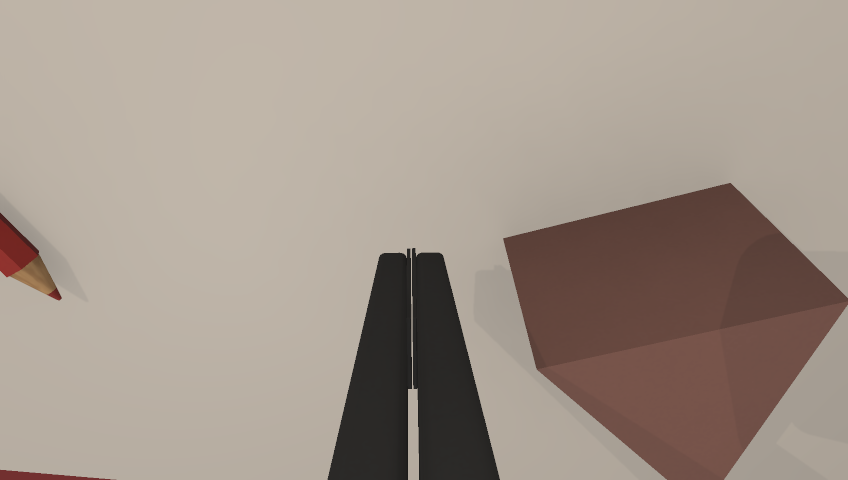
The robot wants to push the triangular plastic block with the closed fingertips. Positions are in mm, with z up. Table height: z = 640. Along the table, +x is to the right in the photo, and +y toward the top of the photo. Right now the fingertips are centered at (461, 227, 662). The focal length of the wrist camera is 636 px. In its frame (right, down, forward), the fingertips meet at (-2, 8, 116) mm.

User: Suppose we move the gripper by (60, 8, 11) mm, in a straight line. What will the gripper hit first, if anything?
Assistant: The triangular plastic block
